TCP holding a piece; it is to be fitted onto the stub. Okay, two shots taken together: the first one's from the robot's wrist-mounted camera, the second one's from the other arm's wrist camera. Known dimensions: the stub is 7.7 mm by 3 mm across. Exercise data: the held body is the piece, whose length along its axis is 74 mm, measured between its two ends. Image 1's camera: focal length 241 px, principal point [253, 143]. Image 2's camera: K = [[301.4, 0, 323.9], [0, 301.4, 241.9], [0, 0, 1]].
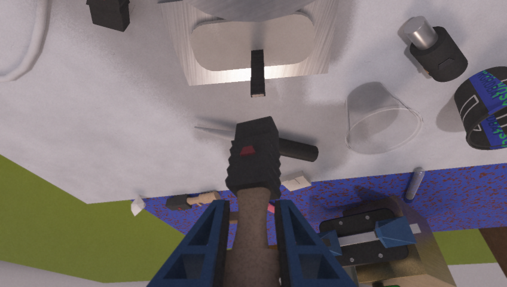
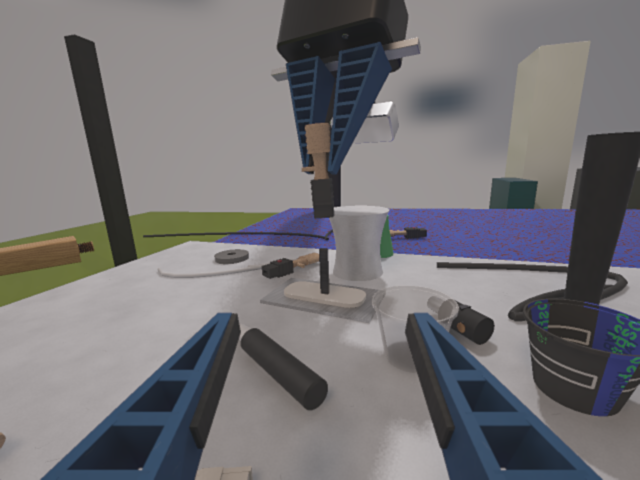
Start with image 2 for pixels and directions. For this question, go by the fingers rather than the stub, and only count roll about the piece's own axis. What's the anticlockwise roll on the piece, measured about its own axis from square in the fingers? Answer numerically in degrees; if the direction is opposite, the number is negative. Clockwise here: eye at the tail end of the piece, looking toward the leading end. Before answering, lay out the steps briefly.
Across its leading end, its midline runs from [315, 217] to [334, 216]
Square in the fingers, that would run from [316, 216] to [332, 217]
So it's rolled about 21° anticlockwise
=> 21
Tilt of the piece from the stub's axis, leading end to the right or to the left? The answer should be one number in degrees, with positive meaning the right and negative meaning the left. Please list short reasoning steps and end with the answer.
Leading end at [324, 217]
50 mm back along its center line: [319, 156]
If it were straight, that would be at [322, 155]
The difference has a component of 3.0 px to the left
At about 1.24 px/mm, that's 3.0 / 1.24 = 2.4 mm
Its tail end leans asin(2.4 / 50) = 3° that way, so its leading end points to the right
=> 3
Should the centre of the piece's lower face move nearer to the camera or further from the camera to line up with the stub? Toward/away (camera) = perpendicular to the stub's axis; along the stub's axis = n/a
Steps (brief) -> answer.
Image 2: leading end at [324, 217], stub at [323, 248]
Image 1: leading end at [257, 128], stub at [257, 95]
Let g be the gap along the axis, d the offset away from image 2's camera, and s the offset to the right in image 2
s ≈ 1.7 mm
In image 2 it looks 26.4 mm out along the axis: 0.96 g + 0.27 d = 26.4
In image 1 it looks 14.2 mm out along the axis: 0.65 g - 0.67 d - 0.37 s = 14.2
Solving: g = 26.5 mm, d = 3.6 mm
=> Nearer
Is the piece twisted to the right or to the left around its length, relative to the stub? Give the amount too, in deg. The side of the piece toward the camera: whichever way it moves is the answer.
Right, 15°
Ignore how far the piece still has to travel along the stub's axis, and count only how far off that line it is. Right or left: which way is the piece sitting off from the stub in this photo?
right
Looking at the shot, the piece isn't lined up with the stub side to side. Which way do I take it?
Left
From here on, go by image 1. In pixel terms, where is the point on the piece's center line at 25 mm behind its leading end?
[254, 176]
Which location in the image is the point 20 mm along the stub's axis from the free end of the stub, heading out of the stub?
[258, 123]
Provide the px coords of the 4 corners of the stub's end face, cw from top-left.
[251, 95], [263, 94], [263, 96], [252, 97]
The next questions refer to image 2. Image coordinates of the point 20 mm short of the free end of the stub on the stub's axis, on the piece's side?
[322, 225]
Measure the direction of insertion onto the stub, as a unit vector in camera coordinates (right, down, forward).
[0.03, 0.97, 0.26]
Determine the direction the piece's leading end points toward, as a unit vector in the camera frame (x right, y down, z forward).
[0.08, 0.97, 0.23]
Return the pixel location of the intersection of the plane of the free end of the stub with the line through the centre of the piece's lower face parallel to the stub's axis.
[325, 247]
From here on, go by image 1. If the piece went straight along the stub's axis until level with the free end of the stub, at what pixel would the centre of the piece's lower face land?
[257, 89]
